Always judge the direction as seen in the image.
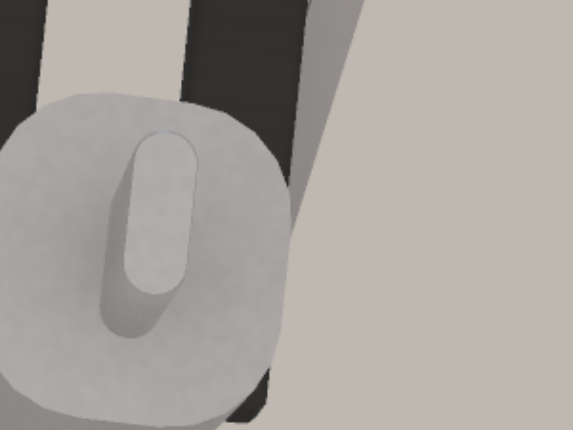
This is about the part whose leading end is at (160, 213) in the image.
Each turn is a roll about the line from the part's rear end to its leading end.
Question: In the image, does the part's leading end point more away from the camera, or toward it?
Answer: toward
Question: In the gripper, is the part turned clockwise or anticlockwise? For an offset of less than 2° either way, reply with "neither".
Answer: neither
